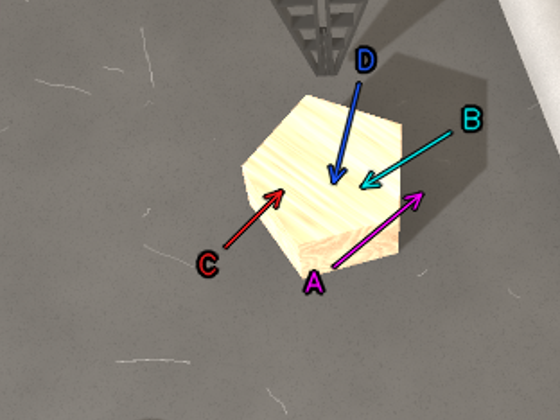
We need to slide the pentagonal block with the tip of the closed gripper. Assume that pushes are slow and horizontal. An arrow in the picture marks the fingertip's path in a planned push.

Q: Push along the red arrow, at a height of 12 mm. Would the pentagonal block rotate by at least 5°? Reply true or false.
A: true
